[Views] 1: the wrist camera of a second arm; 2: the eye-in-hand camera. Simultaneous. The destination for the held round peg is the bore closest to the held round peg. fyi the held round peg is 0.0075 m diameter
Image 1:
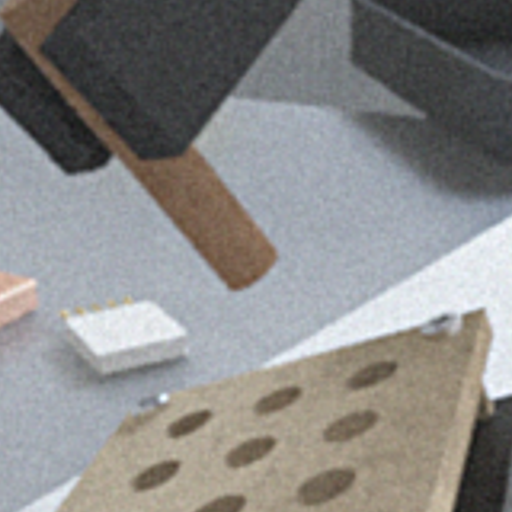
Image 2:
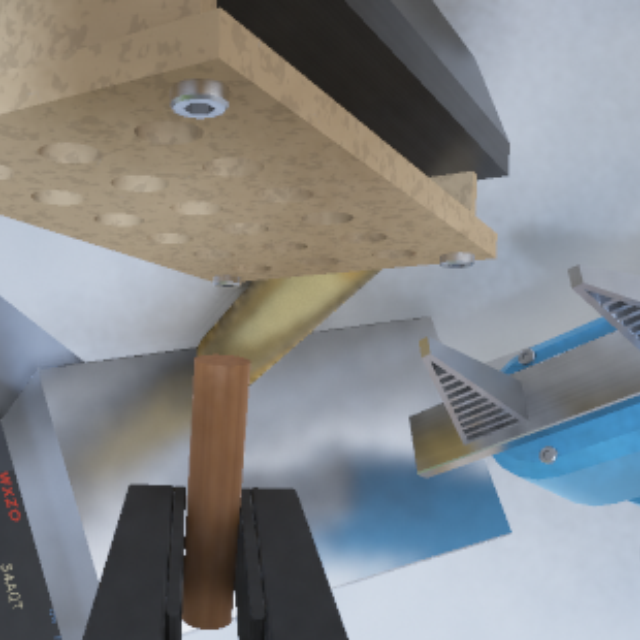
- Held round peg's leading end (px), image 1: (253, 269)
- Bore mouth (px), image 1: (349, 426)
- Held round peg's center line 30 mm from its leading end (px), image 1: (81, 60)
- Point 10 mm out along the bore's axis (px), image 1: (320, 358)
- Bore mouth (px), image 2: (232, 167)
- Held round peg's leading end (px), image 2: (222, 360)
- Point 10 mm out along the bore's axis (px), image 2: (230, 246)
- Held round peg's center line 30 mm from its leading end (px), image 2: (209, 565)
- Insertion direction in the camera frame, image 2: [0.03, -1.00, -0.05]
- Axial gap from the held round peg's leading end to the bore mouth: 24.2 mm
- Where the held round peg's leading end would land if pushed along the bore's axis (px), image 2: (228, 175)
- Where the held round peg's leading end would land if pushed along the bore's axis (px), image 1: (329, 441)

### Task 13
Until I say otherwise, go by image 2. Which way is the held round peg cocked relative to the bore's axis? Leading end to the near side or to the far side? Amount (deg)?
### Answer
Near side, 17°

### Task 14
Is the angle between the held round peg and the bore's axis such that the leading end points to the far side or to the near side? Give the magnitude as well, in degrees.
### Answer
Near side, 17°

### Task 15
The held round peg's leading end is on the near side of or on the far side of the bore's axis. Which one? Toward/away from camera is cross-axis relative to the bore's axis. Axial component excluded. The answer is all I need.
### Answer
Far side

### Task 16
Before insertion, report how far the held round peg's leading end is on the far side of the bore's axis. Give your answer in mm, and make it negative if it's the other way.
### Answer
3.5

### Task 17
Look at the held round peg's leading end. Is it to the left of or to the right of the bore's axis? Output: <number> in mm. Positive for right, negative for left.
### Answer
-0.6

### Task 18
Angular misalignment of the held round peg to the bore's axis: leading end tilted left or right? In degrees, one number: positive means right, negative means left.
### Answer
2

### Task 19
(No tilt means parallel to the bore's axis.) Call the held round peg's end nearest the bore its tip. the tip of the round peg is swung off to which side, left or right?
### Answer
right

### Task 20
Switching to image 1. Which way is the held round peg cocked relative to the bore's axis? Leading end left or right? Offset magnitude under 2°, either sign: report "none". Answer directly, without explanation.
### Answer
Right

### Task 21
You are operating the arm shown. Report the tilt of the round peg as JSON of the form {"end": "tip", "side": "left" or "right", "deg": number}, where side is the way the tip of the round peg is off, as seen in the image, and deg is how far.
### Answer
{"end": "tip", "side": "right", "deg": 14}
